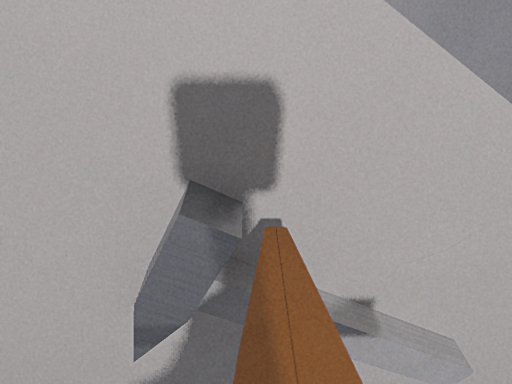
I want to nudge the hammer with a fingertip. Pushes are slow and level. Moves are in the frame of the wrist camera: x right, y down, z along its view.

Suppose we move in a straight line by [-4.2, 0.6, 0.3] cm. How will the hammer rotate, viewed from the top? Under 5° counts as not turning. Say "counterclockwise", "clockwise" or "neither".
counterclockwise

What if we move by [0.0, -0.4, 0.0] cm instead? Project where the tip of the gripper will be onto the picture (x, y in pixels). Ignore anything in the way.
[275, 220]

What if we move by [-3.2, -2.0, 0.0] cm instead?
[190, 179]

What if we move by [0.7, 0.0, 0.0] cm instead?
[294, 232]
